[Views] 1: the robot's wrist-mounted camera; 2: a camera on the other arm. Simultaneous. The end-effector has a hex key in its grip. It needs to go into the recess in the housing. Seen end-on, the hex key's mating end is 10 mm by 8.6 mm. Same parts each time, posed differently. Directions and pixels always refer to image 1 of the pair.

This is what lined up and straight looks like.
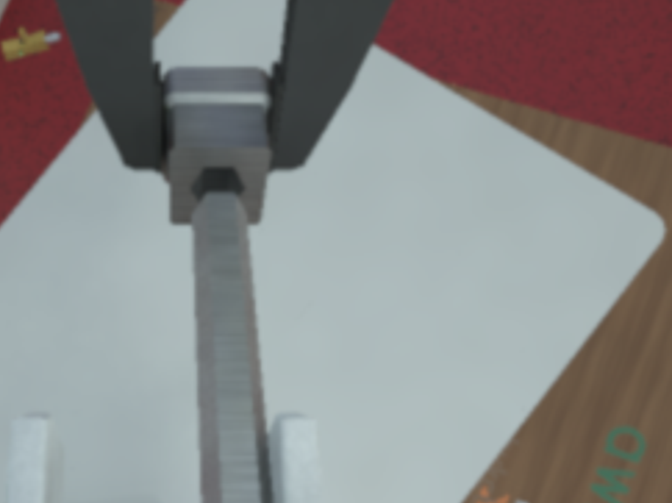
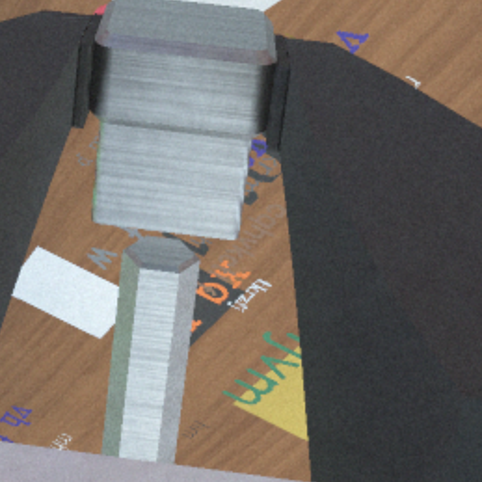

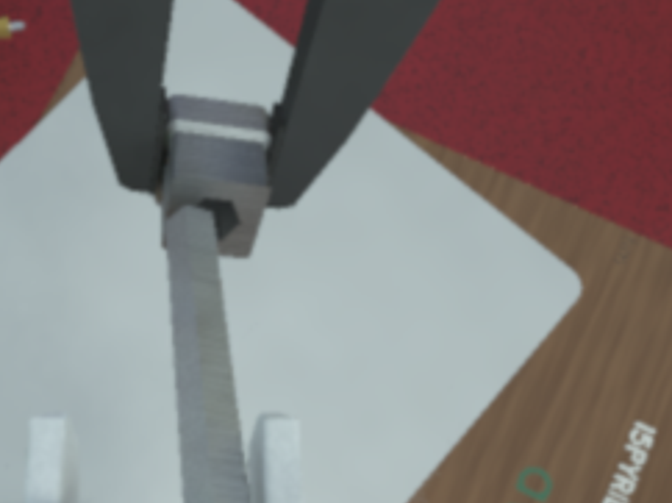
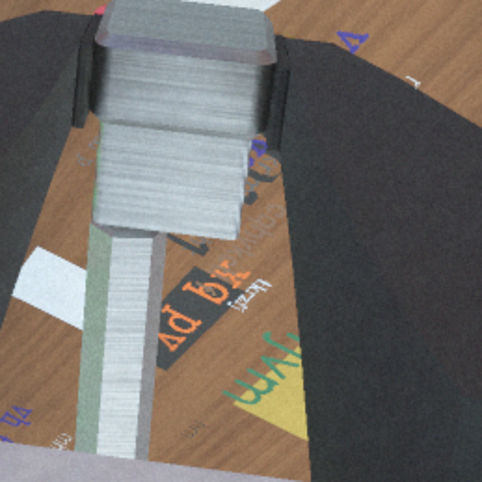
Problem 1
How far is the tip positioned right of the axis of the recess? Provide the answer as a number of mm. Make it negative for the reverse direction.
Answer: -4.4
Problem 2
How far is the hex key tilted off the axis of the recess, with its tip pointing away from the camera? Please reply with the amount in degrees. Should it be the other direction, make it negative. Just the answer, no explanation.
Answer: +3.2
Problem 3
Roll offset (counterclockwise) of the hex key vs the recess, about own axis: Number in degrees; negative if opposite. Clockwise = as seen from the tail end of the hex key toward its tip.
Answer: -10.1

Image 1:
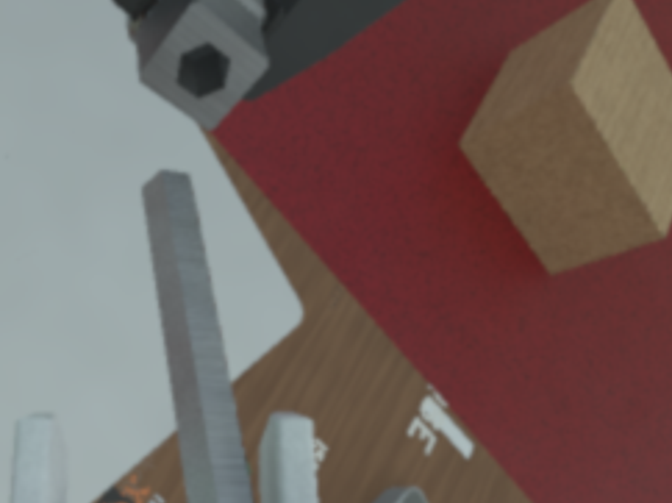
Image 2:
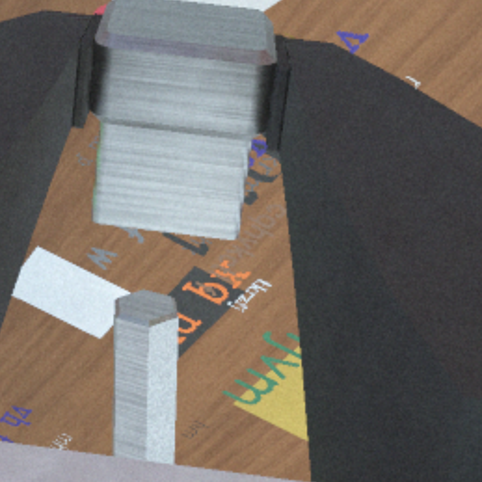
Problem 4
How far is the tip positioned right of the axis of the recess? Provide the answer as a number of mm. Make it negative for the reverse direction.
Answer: -8.6
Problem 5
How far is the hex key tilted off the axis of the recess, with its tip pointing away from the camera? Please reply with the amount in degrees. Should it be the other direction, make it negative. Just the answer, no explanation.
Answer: -3.5
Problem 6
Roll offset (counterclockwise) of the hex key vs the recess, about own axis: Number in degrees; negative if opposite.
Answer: +21.5
